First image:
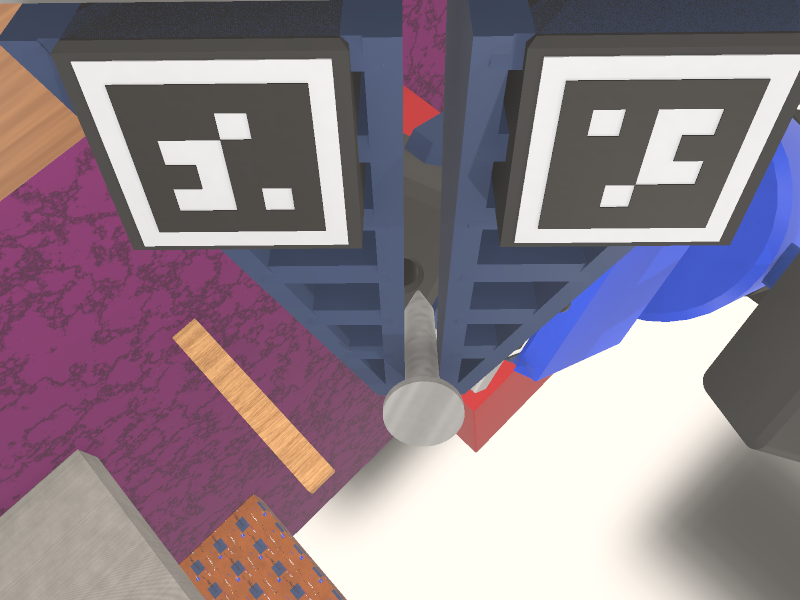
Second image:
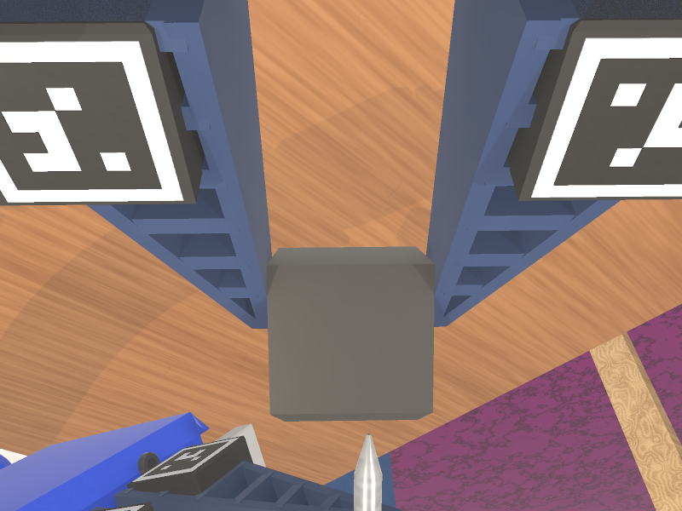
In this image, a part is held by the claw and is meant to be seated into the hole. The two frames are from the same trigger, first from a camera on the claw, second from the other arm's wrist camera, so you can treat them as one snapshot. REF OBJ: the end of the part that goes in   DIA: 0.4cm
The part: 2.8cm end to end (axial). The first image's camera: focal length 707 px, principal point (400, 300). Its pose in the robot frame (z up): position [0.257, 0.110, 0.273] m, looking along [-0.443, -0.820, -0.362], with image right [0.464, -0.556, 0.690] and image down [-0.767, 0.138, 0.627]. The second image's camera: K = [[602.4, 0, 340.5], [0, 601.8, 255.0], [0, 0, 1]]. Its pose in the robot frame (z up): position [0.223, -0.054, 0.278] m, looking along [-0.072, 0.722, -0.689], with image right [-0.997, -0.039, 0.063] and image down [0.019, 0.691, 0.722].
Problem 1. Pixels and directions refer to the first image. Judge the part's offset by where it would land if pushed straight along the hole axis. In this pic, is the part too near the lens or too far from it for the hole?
Too far
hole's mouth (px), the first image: (402, 274)
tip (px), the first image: (418, 292)
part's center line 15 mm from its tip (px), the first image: (420, 349)
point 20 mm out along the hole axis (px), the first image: (401, 351)
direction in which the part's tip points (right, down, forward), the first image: [0.00, -0.48, 0.88]
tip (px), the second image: (368, 434)
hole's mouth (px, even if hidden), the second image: (366, 406)
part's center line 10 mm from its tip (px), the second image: (367, 499)
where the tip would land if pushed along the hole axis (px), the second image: (368, 413)
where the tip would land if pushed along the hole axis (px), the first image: (417, 282)

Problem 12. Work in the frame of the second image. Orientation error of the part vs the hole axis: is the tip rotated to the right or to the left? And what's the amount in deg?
1° right
